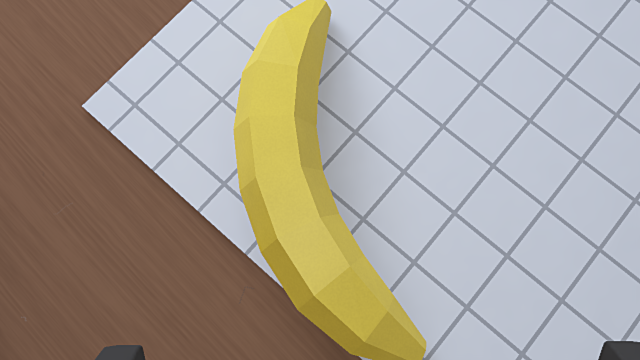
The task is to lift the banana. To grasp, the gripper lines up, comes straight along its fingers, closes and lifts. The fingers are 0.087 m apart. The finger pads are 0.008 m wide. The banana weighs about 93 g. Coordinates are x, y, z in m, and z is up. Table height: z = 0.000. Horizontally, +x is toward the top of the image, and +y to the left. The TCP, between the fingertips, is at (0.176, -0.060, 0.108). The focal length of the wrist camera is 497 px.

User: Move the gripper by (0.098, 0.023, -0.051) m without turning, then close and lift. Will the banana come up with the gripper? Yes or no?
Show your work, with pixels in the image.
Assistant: Open fingertips: (152, 30) and (411, 28)
Their height above the table: 0.057 m
Way in: clear.
Between the pads: nothing. They close 0.039 m to the side of it.
Answer: No

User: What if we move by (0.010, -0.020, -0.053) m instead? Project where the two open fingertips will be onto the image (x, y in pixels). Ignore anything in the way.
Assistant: (274, 301) and (565, 299)

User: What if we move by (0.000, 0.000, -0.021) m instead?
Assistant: (176, 346) and (550, 343)
